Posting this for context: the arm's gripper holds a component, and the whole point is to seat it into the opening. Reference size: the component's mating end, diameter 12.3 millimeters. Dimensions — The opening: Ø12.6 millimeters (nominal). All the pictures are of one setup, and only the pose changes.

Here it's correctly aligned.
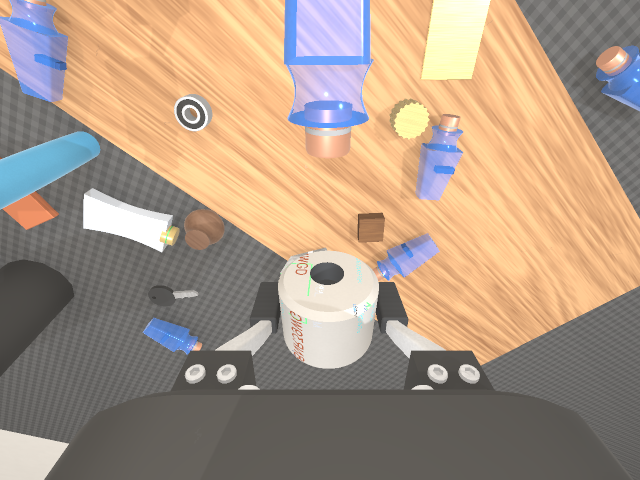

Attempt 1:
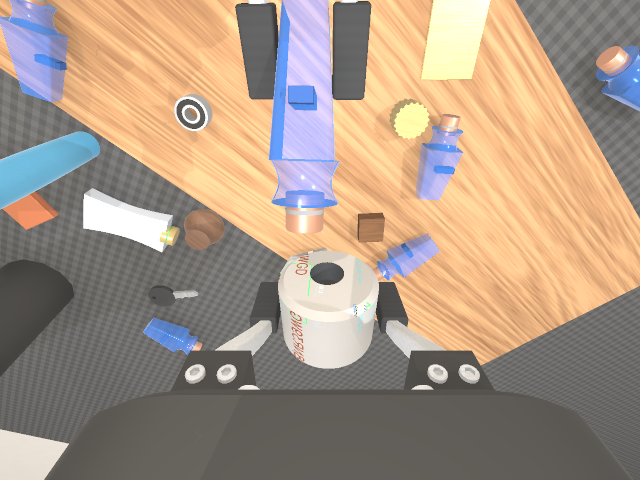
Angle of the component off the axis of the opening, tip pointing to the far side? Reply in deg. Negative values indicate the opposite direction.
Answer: -19
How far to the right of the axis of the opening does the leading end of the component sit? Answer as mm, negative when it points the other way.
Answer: -7.5
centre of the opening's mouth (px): (327, 273)
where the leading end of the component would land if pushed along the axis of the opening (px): (306, 274)

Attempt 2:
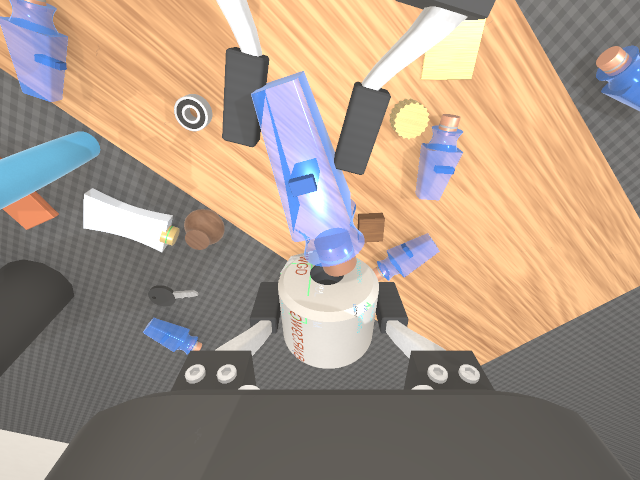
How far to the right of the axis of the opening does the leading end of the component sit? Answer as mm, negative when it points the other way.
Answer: 4.7
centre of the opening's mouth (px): (327, 273)
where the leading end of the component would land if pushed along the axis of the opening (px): (339, 273)

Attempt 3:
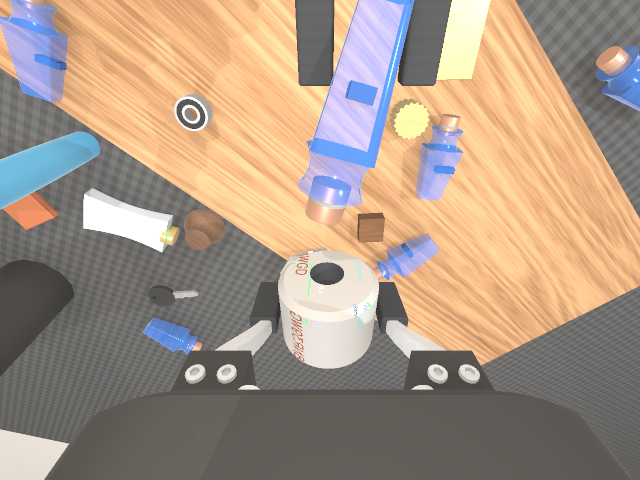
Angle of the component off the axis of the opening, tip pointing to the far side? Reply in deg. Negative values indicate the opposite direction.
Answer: -8
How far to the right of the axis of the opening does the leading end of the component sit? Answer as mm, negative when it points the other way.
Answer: -1.5
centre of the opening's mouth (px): (327, 273)
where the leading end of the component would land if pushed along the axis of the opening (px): (323, 268)
